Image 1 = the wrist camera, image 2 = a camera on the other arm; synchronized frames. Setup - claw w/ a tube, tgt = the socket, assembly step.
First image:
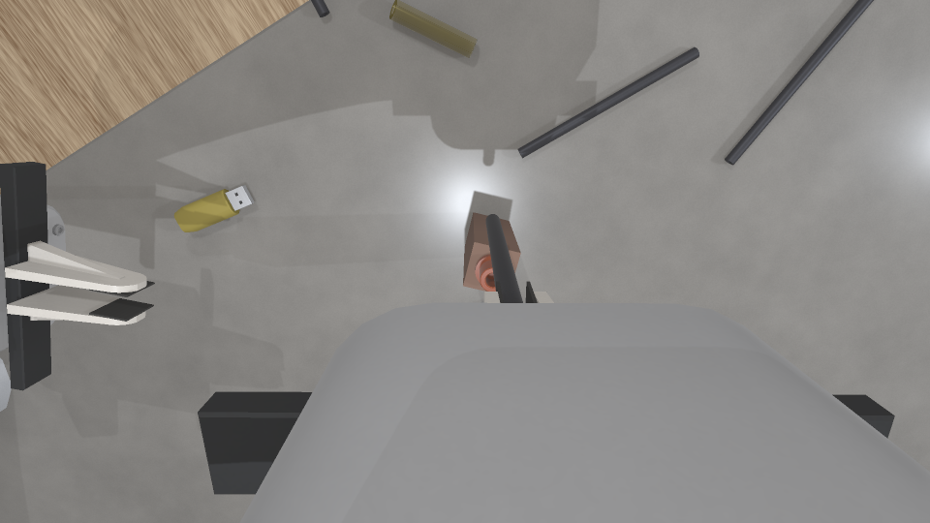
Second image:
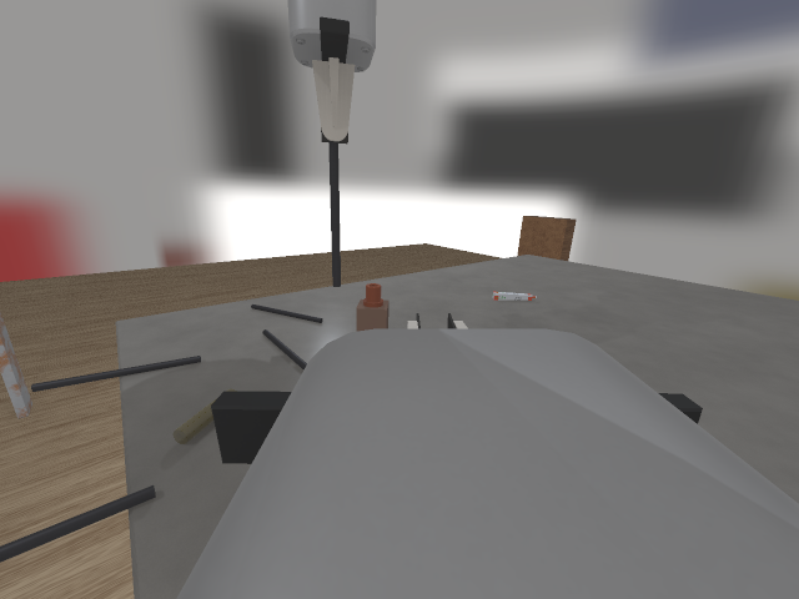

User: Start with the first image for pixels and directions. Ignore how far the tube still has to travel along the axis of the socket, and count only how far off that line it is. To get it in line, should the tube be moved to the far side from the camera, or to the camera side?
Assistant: To the far side from the camera, 27.7 mm.

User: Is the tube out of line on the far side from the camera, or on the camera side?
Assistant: On the camera side, 27.7 mm.

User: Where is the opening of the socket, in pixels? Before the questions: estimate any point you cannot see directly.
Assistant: (493, 280)

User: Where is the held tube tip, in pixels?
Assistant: (492, 221)

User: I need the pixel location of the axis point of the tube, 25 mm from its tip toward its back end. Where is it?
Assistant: (495, 234)

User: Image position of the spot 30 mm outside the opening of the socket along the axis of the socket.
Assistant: (496, 305)

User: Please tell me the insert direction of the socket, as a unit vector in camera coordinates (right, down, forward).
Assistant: [0.01, -0.30, 0.95]

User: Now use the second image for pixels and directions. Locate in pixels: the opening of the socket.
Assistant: (373, 285)

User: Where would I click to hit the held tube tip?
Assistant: (336, 286)

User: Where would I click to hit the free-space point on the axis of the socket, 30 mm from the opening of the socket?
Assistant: (373, 246)

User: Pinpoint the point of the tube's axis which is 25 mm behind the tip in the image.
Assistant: (336, 253)

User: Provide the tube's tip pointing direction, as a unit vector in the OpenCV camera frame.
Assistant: [-0.04, 0.95, 0.30]

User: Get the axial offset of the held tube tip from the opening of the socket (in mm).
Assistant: 0.1

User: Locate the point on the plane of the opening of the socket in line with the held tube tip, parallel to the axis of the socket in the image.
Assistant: (336, 286)

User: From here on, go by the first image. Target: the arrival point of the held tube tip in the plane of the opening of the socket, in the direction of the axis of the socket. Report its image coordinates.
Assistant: (492, 220)

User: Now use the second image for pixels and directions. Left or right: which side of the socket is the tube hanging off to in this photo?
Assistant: left
